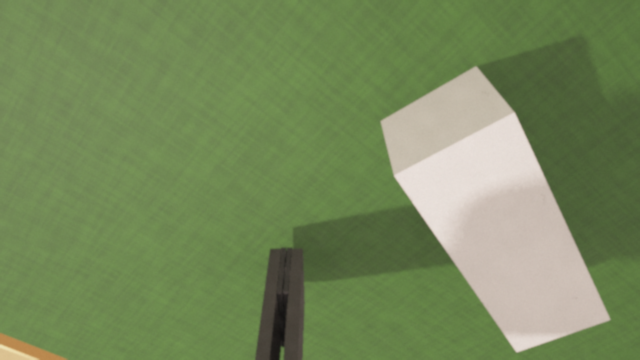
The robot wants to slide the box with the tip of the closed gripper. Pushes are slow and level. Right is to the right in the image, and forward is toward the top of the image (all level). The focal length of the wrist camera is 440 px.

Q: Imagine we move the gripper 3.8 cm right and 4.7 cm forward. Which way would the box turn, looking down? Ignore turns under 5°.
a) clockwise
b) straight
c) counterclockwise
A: a

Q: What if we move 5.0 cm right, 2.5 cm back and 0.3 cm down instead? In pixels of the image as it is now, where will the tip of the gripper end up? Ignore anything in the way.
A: (438, 321)
